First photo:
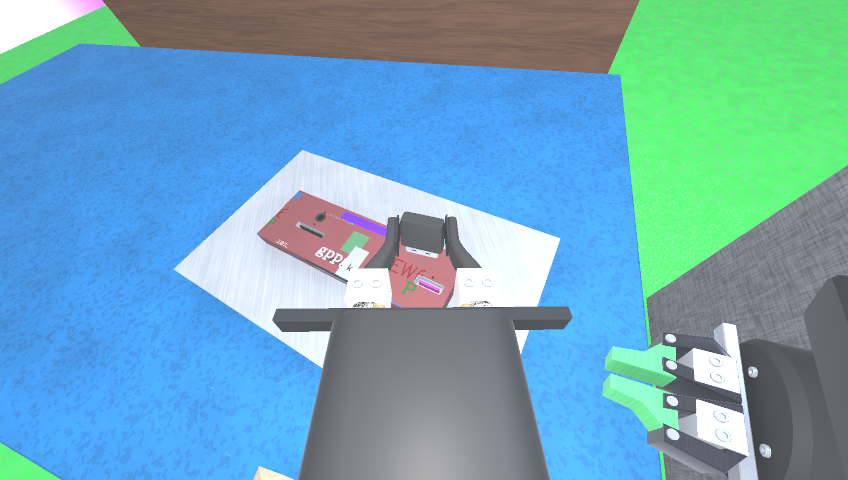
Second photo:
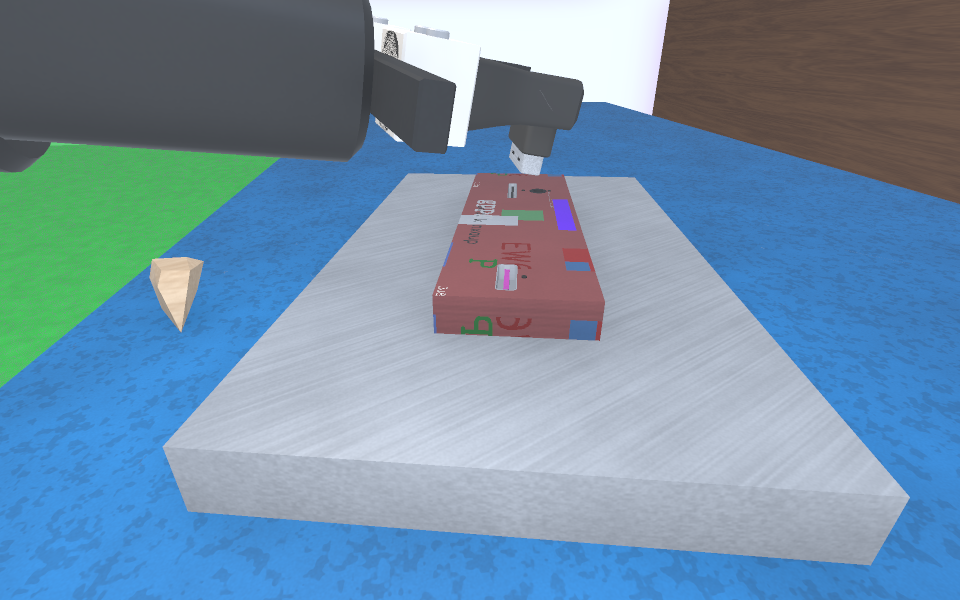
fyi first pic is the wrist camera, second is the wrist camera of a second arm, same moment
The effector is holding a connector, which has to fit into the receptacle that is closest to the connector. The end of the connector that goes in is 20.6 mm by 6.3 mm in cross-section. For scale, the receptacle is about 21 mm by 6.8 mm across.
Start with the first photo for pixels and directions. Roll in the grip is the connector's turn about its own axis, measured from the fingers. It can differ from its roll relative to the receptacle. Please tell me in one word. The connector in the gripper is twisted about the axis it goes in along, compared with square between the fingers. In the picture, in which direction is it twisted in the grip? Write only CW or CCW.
CW
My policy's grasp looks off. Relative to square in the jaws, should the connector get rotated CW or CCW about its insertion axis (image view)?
CCW
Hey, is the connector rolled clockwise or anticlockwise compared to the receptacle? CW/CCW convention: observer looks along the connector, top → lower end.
Anticlockwise
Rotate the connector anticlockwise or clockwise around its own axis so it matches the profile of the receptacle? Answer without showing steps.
Clockwise
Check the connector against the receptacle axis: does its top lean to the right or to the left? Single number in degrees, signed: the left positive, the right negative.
-6
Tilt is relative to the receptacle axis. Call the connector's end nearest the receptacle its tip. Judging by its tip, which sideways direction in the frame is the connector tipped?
Left
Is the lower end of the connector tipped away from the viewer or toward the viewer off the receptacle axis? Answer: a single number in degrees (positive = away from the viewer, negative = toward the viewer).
-8
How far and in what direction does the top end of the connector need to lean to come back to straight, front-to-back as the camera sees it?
8° toward the camera
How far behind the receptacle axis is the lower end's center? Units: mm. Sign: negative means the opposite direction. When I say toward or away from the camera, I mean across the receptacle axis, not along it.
5
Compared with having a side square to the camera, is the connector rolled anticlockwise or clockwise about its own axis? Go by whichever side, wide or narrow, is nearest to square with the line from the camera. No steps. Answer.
Clockwise
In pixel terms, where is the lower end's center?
[422, 251]
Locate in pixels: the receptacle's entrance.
[428, 284]
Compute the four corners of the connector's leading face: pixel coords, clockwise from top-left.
[408, 244], [439, 251], [437, 258], [405, 251]
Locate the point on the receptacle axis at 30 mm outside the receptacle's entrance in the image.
[425, 265]
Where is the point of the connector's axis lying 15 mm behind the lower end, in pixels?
[422, 234]
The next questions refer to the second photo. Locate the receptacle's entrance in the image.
[506, 276]
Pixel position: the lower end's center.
[523, 166]
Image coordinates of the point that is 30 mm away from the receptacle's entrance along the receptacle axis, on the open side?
[509, 193]
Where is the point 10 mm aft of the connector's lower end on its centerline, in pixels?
[530, 134]
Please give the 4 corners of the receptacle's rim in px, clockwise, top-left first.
[498, 264], [516, 265], [515, 290], [495, 289]
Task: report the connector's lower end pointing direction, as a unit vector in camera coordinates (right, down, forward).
[-0.18, 0.87, 0.46]
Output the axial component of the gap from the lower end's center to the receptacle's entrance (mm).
38 mm
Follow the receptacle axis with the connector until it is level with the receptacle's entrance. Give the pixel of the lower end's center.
[518, 273]
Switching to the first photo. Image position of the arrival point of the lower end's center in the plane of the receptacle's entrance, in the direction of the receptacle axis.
[427, 277]
